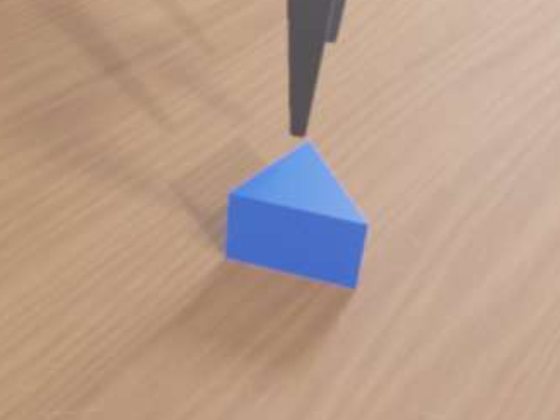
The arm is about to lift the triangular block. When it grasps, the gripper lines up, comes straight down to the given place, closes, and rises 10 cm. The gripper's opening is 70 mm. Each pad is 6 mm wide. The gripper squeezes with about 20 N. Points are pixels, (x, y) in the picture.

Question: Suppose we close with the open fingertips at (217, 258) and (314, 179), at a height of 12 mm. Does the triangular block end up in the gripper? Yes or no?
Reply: Yes
